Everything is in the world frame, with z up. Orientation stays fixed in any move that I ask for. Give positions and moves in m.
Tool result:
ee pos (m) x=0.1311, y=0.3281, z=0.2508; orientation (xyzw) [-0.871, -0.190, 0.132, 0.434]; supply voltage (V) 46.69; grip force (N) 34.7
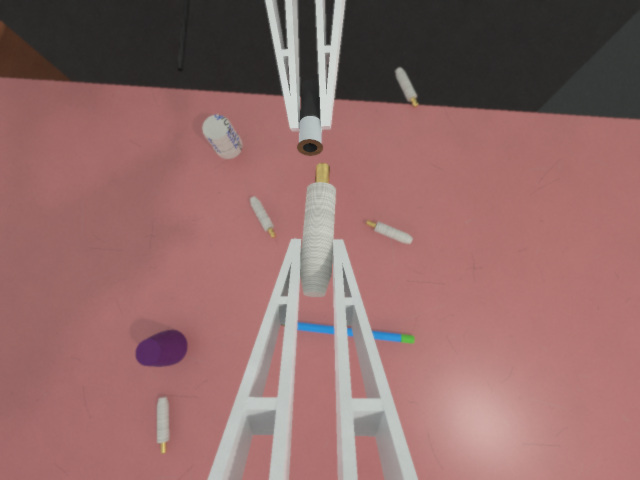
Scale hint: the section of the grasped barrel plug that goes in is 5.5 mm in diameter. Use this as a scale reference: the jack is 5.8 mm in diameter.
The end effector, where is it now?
x=0.1311, y=0.3281, z=0.2508

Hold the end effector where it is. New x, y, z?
x=0.1311, y=0.3281, z=0.2508
